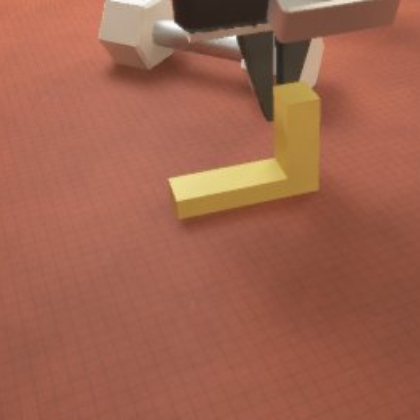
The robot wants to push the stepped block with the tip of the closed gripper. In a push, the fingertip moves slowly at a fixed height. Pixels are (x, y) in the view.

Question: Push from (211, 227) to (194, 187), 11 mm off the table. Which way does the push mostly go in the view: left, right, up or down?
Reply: up

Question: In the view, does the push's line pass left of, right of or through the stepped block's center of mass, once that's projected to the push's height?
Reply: Left of it

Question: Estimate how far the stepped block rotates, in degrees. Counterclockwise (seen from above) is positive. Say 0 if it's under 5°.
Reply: -19
